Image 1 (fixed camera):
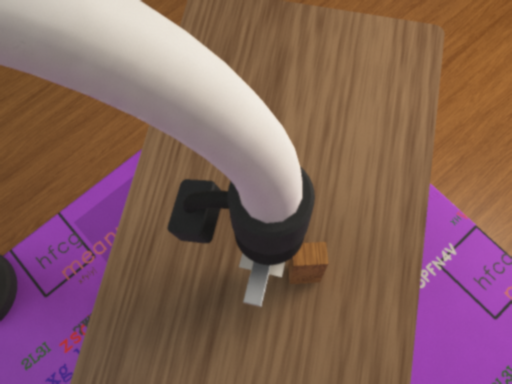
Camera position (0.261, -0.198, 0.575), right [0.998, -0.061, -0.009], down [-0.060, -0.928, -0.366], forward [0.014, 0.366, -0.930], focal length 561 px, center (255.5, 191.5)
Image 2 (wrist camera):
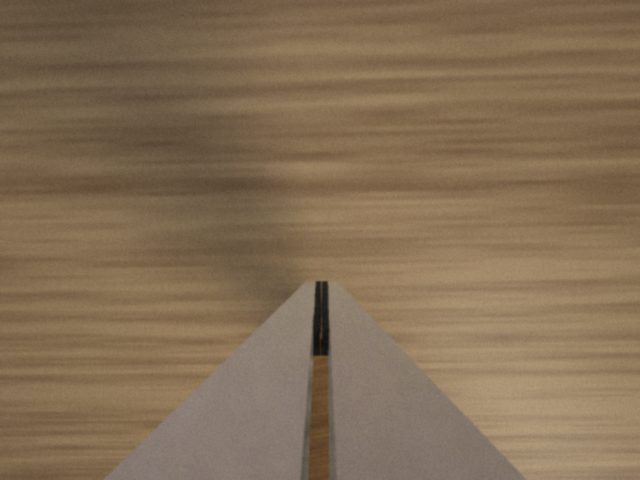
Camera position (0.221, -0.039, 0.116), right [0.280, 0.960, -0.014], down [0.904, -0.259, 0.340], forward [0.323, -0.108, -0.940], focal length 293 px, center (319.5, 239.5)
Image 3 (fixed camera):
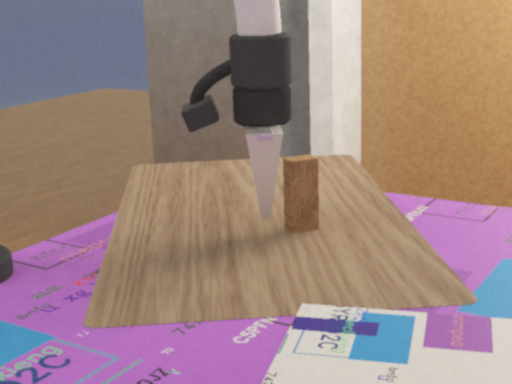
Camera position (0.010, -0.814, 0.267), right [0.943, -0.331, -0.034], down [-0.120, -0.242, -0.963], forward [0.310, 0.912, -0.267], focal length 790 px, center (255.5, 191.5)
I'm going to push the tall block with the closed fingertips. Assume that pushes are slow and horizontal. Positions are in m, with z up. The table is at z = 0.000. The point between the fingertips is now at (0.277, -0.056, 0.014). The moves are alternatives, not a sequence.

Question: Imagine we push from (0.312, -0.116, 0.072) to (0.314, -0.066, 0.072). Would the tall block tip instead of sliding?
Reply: Yes

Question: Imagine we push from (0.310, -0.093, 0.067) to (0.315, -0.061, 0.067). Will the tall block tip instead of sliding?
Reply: Yes

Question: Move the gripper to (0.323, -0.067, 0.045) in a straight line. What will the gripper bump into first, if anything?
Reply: The tall block
